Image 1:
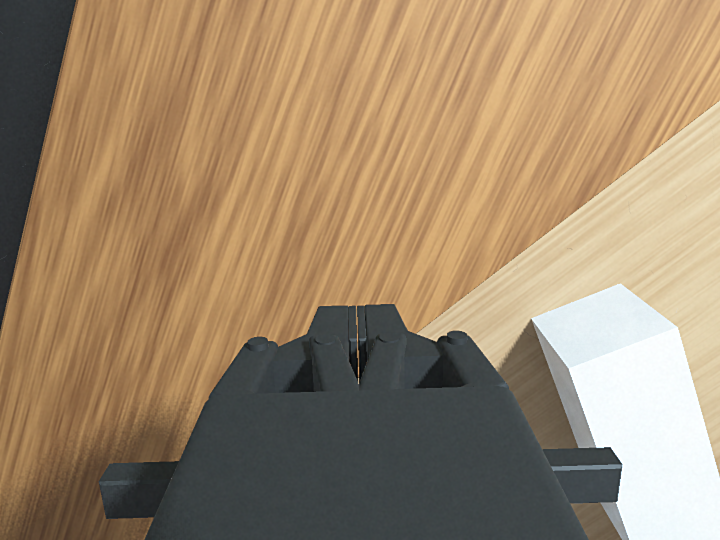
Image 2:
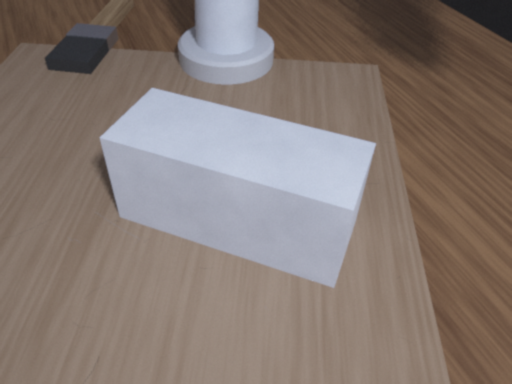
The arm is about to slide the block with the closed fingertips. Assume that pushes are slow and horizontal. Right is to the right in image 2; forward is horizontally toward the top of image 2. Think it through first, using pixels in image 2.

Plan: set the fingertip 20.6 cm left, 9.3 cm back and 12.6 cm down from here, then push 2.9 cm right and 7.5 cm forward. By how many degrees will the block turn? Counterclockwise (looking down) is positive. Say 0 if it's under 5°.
Center of mass: (238, 182)
Path: (223, 246) to (279, 148)
Looking along the push, its line passes 1.9 cm right of the center of mass.
Pushing on the right turns it counterclockwise.
Answer: 39
